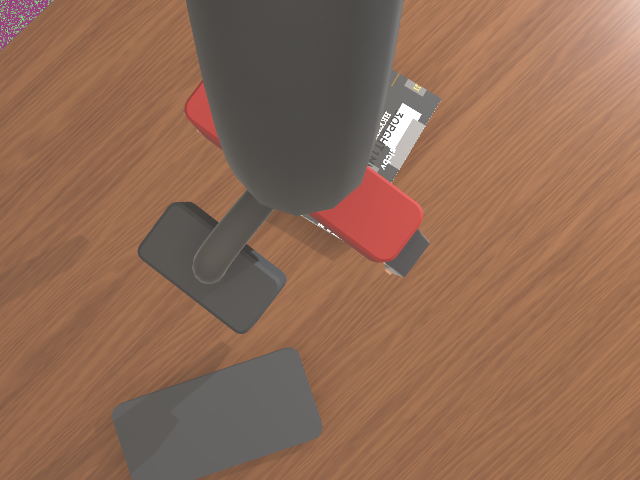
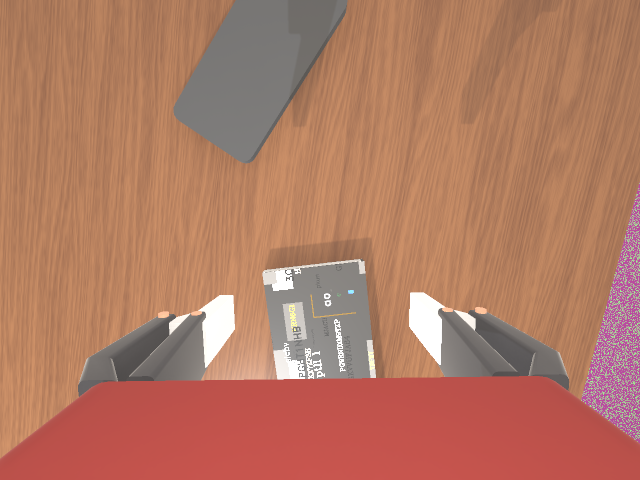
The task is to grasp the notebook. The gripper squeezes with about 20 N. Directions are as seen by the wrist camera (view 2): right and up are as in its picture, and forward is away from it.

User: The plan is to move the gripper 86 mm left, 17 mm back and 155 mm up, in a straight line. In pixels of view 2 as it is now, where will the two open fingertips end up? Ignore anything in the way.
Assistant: (63, 29) and (258, 26)

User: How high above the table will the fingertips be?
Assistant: 74 mm

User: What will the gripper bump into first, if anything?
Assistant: Nothing
